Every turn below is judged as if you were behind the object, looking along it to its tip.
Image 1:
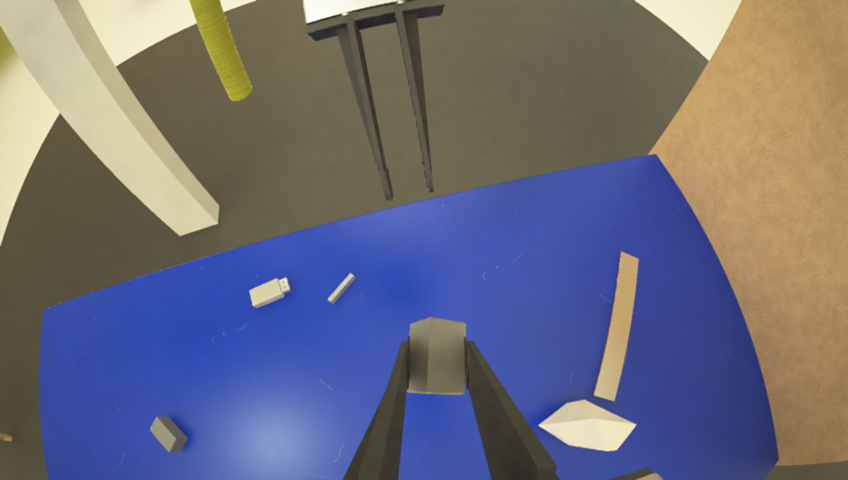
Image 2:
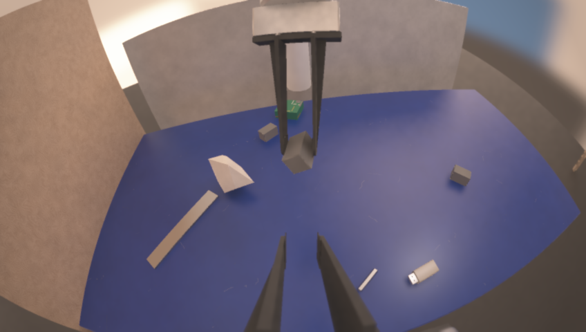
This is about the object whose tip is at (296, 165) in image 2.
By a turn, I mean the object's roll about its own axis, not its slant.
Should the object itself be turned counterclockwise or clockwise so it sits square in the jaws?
Counterclockwise
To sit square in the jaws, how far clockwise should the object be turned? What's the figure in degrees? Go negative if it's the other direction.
-29
